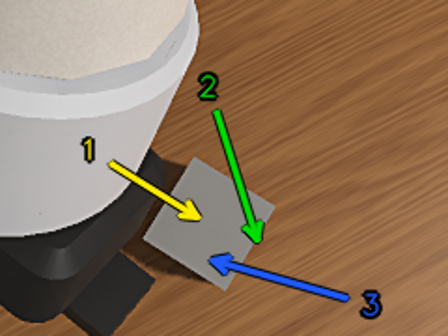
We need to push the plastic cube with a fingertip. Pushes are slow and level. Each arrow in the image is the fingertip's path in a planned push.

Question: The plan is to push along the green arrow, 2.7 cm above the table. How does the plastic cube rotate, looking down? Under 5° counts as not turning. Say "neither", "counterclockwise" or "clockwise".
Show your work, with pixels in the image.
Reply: The push goes from (216, 112) to (257, 239).
In the image, it goes mostly down.
The center of mass is at (210, 224).
The push's line passes right of the center of mass.
Pushing down, right of the center of mass, turns it clockwise.
Answer: clockwise
